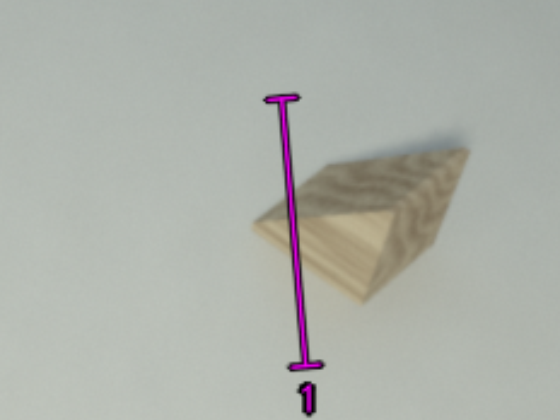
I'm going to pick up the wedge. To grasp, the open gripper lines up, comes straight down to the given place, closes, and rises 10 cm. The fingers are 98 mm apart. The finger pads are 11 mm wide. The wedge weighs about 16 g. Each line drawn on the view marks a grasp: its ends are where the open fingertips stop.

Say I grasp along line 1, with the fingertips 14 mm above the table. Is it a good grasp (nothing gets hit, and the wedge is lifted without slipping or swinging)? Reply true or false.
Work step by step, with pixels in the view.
Open fingertips: (305, 366) and (281, 98)
Way in: clear.
The fingers overlap it by 6 mm from their tips.
They meet a corner or a slope.
That's too steep for friction to hold.
Answer: false
